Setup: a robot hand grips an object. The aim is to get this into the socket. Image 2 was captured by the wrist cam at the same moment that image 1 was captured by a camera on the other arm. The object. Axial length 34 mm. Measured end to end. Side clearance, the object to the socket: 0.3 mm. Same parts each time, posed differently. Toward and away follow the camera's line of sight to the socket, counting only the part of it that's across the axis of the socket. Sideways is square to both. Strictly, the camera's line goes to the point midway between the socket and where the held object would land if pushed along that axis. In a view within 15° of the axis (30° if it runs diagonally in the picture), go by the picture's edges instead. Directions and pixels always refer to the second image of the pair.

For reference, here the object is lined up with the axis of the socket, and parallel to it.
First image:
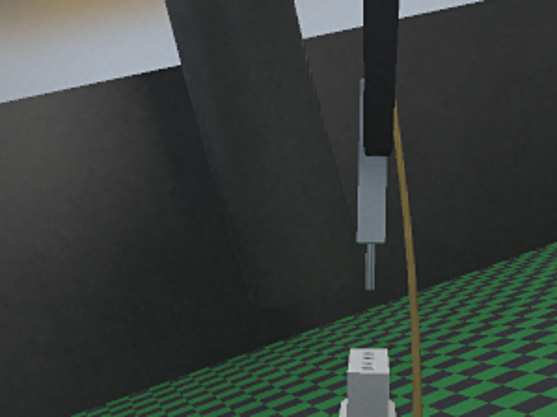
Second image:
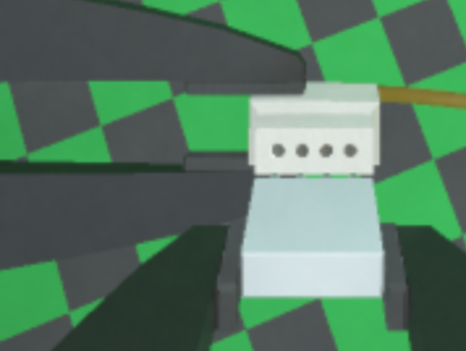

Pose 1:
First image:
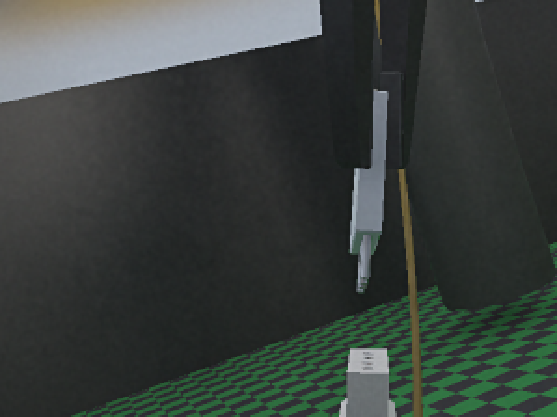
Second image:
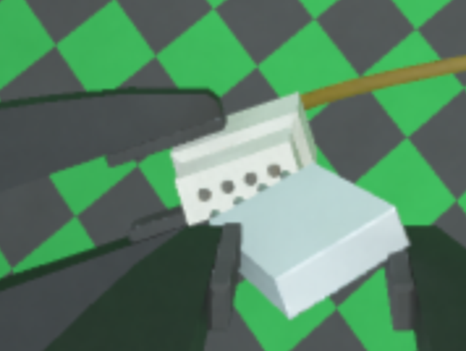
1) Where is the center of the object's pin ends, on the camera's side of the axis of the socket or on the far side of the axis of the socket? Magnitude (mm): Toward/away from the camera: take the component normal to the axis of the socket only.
camera's side, 2.5 mm

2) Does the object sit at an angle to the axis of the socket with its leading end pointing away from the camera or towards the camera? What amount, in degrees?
away, 9.1 deg

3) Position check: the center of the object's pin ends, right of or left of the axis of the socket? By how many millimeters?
right, 1.8 mm
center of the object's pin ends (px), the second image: (250, 194)
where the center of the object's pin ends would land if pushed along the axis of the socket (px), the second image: (255, 168)

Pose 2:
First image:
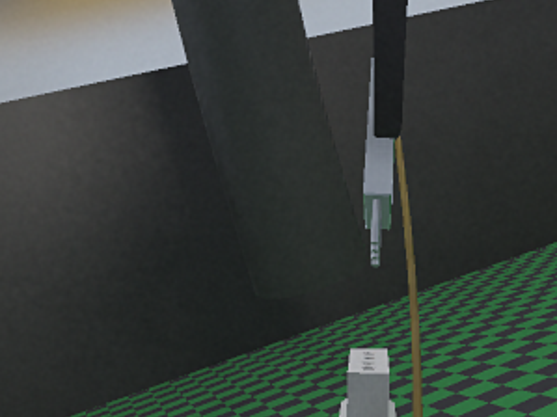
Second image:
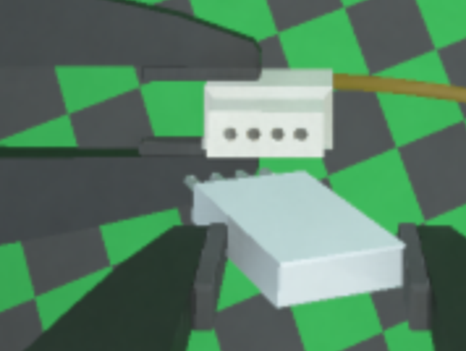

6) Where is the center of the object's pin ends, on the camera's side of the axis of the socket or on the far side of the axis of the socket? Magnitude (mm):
far side, 1.5 mm

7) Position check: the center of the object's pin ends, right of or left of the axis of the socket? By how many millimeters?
left, 3.9 mm
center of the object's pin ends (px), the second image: (227, 176)
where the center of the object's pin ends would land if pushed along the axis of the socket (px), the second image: (237, 139)

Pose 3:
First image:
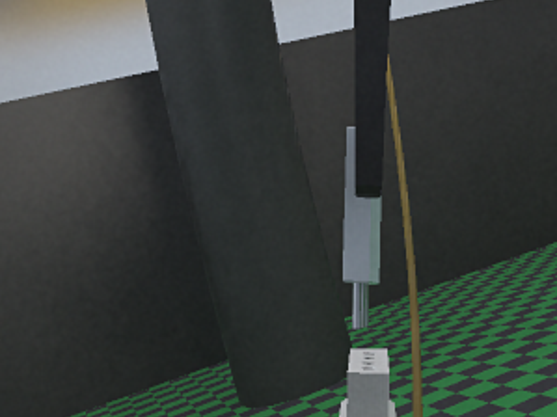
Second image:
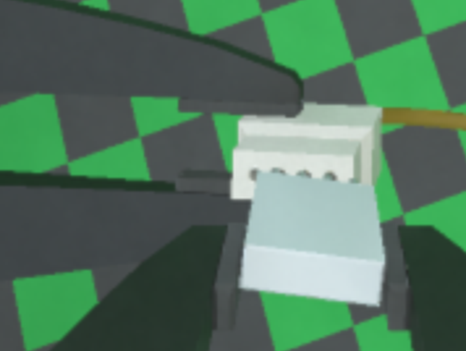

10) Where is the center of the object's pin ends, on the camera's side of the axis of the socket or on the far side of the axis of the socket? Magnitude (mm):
camera's side, 3.2 mm

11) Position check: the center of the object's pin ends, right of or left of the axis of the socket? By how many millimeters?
right, 2.5 mm
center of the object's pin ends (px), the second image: (313, 177)
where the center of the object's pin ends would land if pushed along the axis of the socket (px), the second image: (319, 167)
